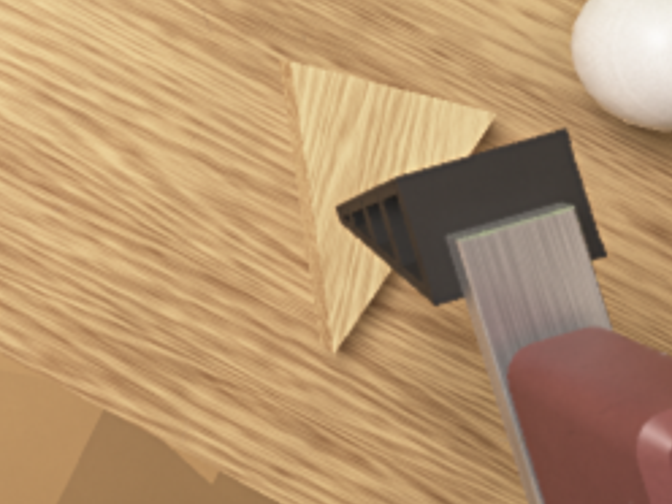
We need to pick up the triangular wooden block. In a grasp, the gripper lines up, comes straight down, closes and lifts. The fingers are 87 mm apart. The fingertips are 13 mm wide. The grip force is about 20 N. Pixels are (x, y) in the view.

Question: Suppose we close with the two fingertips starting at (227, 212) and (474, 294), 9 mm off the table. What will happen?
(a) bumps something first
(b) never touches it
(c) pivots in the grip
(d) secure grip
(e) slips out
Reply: d
